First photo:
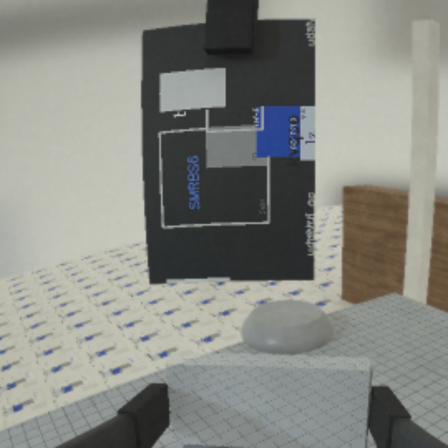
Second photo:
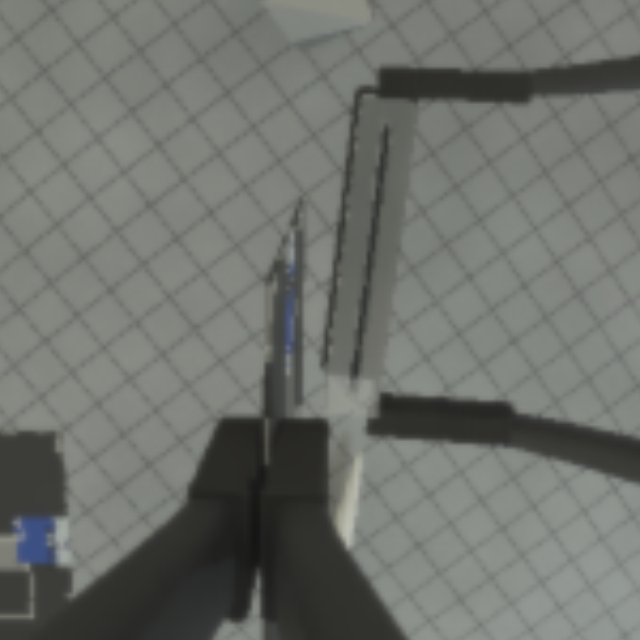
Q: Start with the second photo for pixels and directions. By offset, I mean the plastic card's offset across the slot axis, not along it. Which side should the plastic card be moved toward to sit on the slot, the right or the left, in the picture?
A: right
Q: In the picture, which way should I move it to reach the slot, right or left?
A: right
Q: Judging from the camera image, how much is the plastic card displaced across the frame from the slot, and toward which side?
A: 12.7 mm toward the left
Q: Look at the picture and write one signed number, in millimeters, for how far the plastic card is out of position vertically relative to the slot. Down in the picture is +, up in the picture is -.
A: +12.1 mm
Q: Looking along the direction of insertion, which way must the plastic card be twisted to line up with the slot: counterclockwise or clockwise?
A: clockwise
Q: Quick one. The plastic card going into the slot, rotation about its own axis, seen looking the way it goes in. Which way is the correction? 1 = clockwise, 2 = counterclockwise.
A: 1
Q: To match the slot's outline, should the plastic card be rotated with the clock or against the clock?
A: with
